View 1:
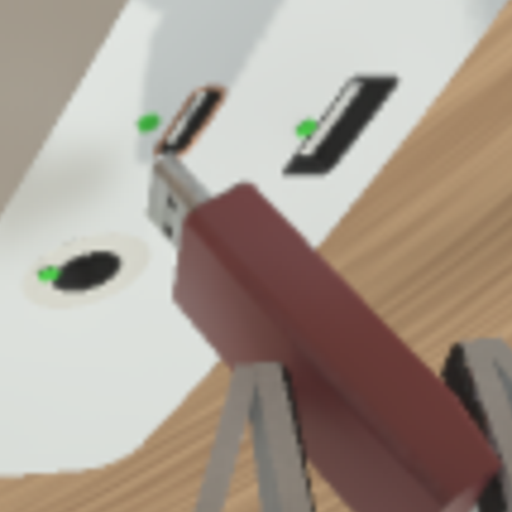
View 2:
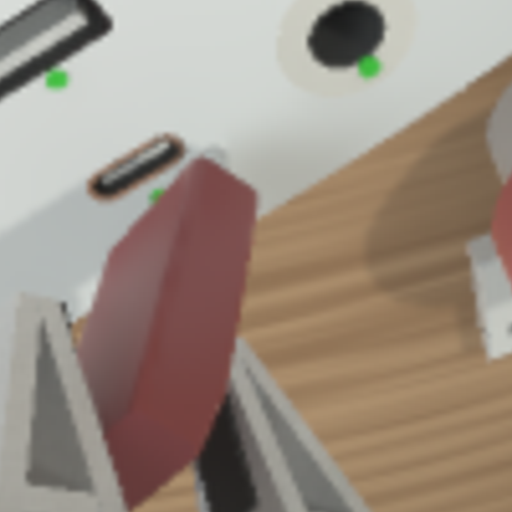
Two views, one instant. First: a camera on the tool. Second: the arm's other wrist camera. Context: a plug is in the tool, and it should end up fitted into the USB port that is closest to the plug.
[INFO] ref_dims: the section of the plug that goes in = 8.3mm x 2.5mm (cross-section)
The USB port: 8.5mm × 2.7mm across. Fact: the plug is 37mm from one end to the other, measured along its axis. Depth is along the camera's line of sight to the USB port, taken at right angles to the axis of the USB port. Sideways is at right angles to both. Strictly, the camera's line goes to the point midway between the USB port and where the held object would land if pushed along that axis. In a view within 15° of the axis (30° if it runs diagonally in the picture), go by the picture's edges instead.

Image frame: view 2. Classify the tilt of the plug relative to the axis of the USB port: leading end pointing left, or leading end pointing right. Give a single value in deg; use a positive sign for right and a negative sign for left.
+13
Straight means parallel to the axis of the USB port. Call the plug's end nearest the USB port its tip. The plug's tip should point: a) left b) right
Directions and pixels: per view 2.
a
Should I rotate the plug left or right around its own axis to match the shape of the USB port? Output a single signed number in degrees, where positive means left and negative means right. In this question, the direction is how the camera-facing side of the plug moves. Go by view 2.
-22
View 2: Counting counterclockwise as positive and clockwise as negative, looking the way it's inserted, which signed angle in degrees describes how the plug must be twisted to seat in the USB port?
-22°
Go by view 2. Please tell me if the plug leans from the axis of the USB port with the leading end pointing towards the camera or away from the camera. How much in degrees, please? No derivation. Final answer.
10° away
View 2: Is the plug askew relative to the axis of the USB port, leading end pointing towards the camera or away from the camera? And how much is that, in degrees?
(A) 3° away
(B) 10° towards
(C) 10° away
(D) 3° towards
C
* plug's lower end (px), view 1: [159, 184]
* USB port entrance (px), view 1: [190, 123]
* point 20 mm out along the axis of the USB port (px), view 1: [277, 320]
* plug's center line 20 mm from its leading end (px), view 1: [308, 353]
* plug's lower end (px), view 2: [194, 179]
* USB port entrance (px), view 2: [136, 168]
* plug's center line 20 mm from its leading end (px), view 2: [160, 318]
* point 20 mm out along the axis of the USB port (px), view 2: [159, 326]
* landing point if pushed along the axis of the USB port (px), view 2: [189, 157]
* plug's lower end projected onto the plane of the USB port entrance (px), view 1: [147, 155]
